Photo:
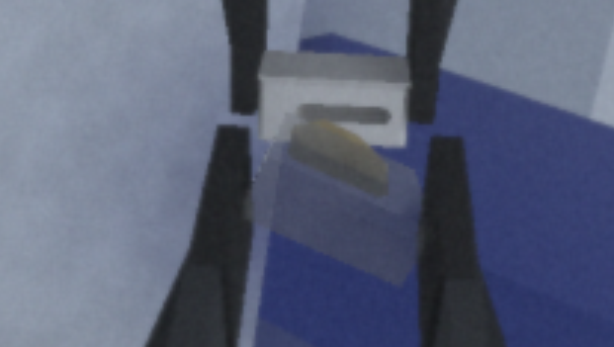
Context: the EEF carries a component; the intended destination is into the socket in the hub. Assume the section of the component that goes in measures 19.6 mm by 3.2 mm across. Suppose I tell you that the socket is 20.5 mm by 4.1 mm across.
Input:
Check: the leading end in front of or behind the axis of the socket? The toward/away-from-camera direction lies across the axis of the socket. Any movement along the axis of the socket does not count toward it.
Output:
In front
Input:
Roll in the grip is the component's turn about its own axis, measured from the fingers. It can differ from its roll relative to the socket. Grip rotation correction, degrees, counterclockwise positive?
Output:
+24°
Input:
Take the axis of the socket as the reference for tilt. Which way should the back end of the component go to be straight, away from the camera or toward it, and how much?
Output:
Away from the camera, 2 degrees.
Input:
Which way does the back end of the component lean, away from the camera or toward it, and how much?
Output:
Toward the camera, 2 degrees.
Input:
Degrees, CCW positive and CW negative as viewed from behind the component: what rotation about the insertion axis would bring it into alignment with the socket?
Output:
24°
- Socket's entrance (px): (343, 114)
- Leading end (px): (341, 130)
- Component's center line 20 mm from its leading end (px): (338, 177)
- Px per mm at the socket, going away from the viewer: 4.2
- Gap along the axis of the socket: 18.2 mm
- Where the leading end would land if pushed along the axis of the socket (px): (342, 92)
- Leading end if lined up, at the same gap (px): (341, 154)
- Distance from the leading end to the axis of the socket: 5.2 mm
